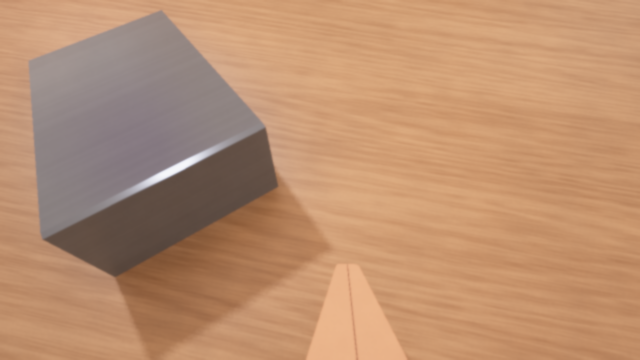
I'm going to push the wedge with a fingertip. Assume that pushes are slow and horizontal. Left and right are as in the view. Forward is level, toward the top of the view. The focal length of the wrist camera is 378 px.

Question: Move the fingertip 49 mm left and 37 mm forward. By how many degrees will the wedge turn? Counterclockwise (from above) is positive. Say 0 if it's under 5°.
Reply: 0

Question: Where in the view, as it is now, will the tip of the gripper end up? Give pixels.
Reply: (179, 146)

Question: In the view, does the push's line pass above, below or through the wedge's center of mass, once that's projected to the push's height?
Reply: Through it

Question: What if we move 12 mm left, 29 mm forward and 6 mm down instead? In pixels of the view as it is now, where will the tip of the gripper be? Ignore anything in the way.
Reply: (303, 179)

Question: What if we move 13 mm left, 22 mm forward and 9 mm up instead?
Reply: (296, 178)
